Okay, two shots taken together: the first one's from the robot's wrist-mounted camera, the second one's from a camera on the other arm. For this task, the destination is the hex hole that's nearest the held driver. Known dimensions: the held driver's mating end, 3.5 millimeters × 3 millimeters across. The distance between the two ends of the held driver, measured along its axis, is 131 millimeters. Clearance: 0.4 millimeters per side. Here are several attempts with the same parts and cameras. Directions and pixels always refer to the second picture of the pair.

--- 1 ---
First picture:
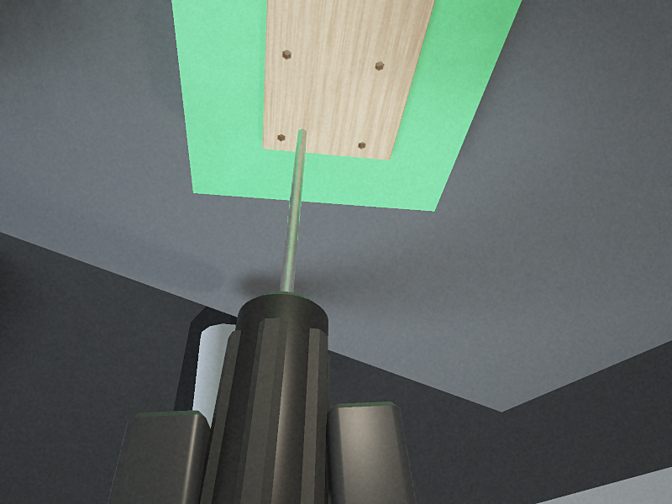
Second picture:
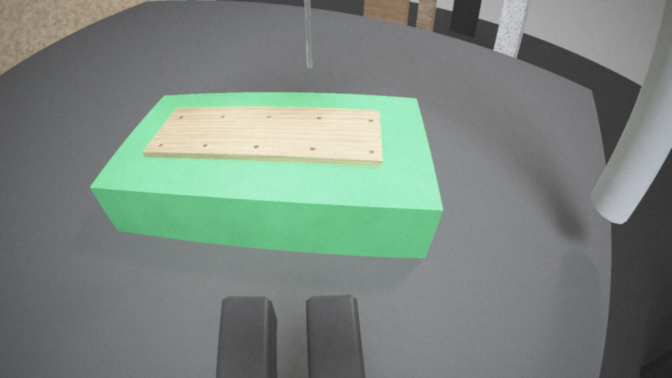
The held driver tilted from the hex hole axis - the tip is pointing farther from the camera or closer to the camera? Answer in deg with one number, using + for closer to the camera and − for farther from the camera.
-3.3

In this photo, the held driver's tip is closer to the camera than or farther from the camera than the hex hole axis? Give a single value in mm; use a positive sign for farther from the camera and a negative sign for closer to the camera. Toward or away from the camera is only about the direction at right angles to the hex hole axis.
7
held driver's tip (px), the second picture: (309, 67)
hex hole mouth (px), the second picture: (312, 148)

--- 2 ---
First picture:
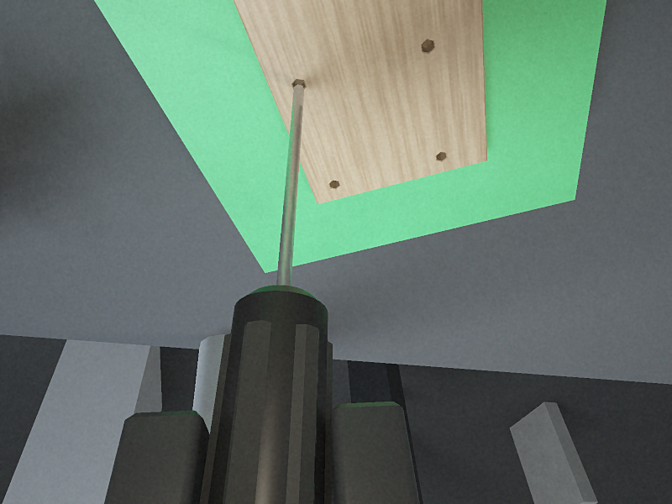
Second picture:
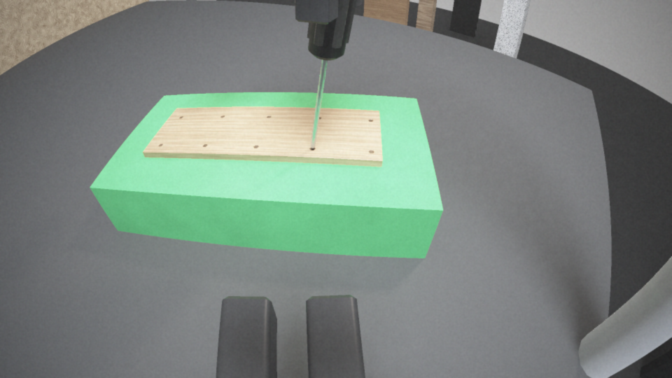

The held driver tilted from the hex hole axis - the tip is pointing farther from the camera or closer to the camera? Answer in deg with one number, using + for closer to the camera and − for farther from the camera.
-7.8

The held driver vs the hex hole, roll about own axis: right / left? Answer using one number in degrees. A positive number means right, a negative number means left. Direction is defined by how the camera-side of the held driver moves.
-4.2

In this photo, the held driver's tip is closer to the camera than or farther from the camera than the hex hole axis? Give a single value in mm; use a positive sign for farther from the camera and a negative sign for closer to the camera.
0
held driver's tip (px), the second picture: (312, 146)
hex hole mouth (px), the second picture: (312, 148)

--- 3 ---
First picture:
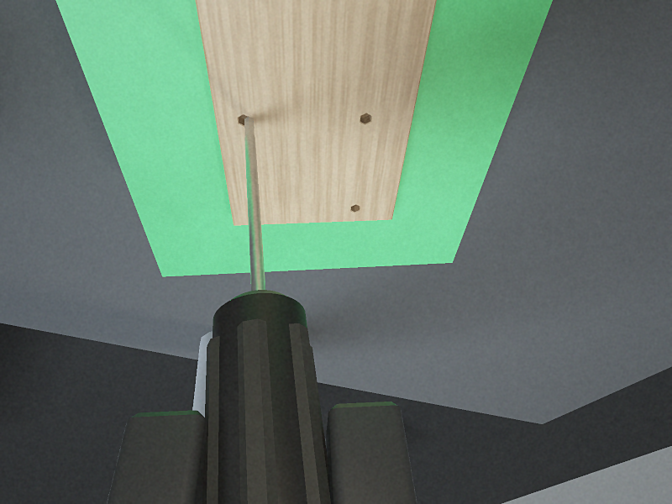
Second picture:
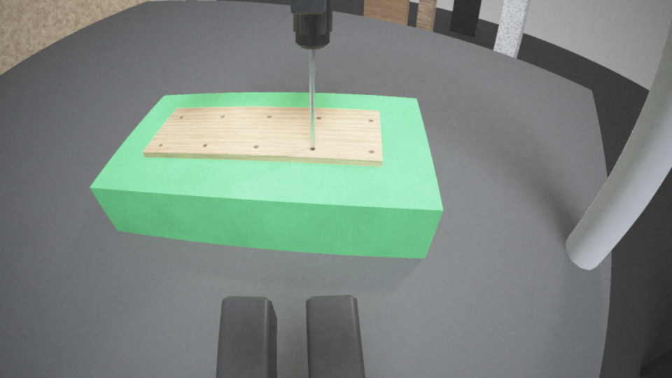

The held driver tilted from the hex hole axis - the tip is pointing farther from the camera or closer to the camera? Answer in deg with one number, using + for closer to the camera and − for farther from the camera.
2.8

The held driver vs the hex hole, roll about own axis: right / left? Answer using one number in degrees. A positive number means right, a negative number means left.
-0.2

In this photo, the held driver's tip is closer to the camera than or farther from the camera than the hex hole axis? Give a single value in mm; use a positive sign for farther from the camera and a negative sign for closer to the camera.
2
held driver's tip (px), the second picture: (312, 146)
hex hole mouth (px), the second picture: (312, 148)

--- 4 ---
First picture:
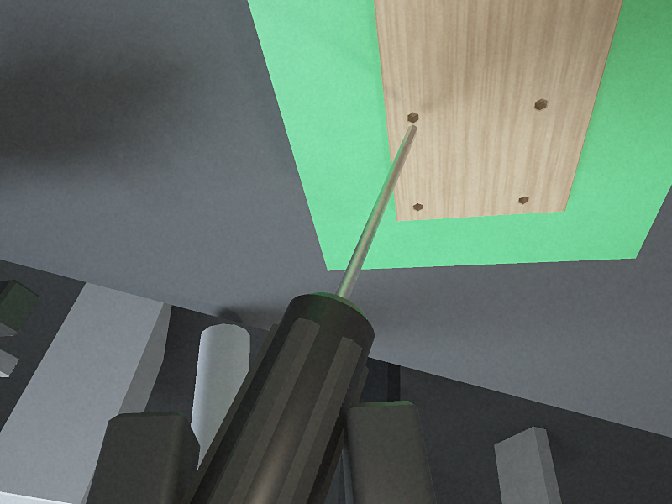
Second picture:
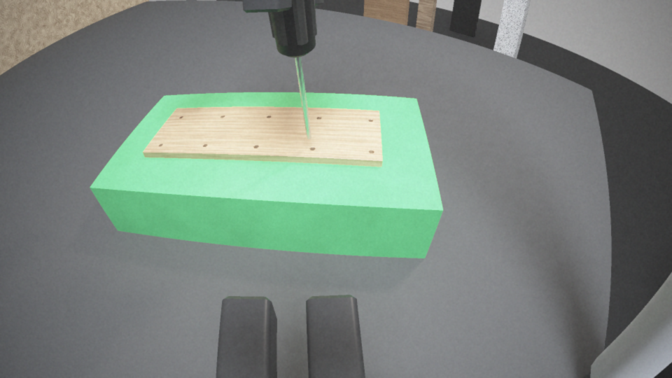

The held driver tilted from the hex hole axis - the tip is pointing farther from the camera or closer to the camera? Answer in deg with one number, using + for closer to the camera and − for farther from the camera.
-14.5

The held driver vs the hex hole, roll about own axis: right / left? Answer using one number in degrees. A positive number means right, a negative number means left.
-4.5

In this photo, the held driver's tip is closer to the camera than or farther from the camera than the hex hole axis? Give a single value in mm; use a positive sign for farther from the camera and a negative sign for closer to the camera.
0
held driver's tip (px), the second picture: (309, 137)
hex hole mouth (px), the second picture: (312, 148)

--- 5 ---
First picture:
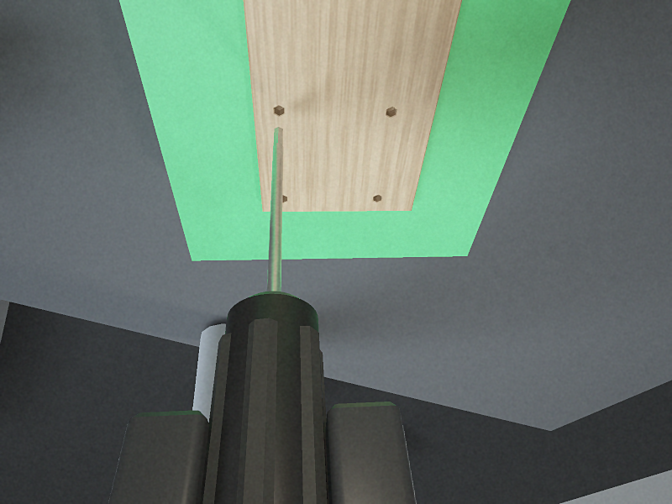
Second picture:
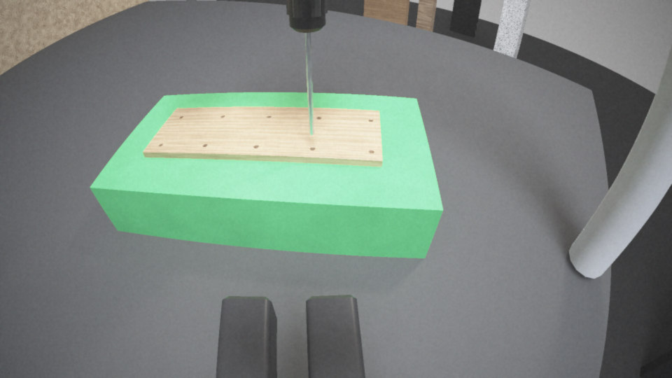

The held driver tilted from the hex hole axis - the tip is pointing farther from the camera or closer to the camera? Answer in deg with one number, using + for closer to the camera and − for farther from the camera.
0.0

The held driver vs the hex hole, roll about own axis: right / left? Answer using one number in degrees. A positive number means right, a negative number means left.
0.0

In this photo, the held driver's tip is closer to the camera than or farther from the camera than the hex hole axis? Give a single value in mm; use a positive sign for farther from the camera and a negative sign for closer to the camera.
0
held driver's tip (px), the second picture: (311, 134)
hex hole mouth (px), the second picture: (312, 148)
